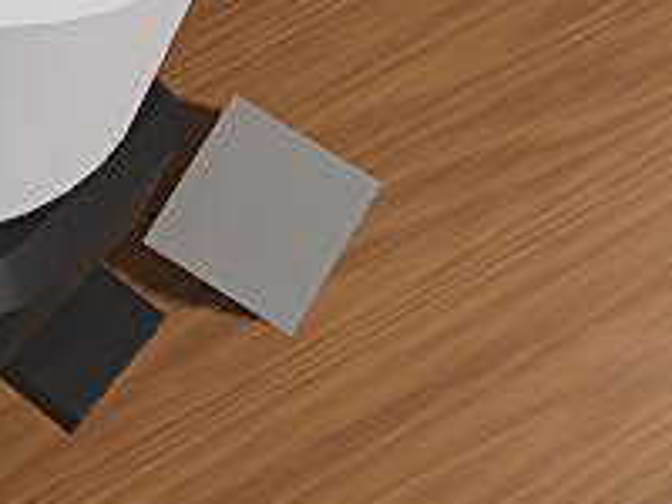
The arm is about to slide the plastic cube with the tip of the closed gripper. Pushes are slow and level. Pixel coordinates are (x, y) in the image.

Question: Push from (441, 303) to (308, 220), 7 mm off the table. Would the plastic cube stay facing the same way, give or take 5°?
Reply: No.
